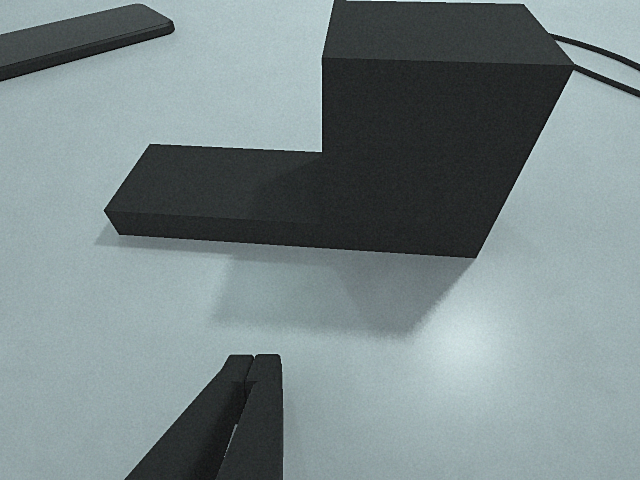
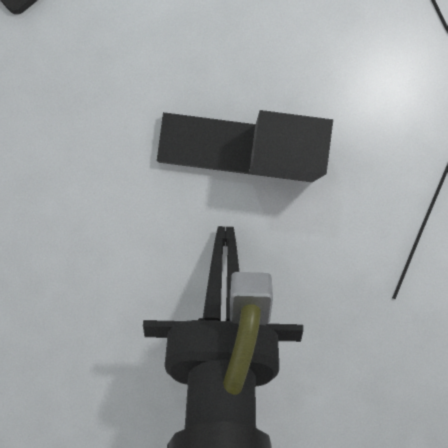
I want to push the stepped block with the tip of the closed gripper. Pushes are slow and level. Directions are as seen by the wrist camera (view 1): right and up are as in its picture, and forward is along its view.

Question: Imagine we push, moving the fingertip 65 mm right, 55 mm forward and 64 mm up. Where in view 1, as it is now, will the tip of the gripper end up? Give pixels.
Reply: [425, 182]

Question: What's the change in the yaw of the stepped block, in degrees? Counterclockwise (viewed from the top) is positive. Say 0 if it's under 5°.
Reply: 25
